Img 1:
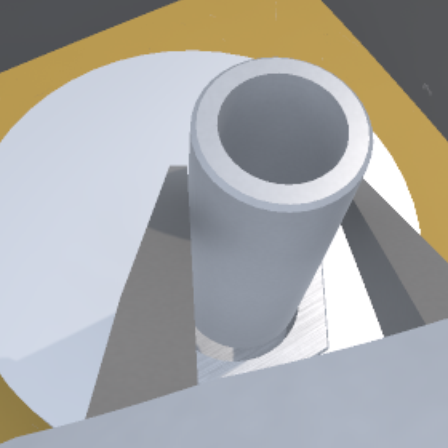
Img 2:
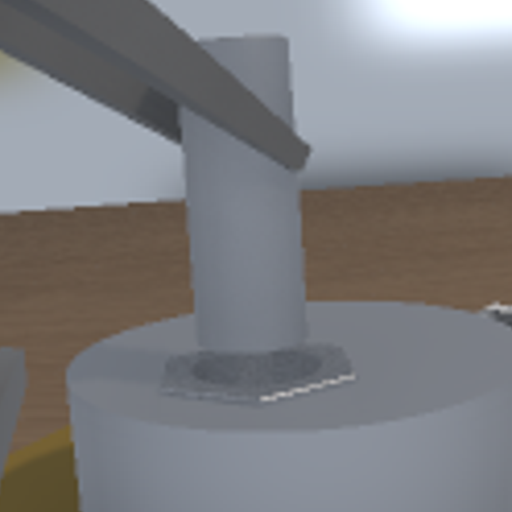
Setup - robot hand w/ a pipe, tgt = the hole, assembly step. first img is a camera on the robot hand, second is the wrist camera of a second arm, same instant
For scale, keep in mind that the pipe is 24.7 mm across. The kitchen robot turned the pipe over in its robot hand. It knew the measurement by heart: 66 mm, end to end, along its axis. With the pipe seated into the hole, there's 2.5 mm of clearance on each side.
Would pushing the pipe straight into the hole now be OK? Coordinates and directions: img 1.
Yes. It's lined up and straight, so push it straight in.
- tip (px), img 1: [240, 293]
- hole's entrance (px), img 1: [233, 298]
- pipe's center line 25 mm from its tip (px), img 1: [252, 248]
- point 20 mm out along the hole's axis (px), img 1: [241, 266]
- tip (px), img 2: [252, 338]
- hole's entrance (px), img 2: [256, 366]
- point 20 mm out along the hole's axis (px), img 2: [251, 279]
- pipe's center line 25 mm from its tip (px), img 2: [244, 228]
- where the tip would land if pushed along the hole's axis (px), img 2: [253, 368]
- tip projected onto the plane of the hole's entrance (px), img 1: [238, 303]
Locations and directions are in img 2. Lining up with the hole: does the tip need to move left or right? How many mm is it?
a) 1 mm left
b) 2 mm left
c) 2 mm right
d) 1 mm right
d
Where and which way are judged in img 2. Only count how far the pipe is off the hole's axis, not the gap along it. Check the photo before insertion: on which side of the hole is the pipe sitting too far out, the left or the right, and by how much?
The left, 1 mm
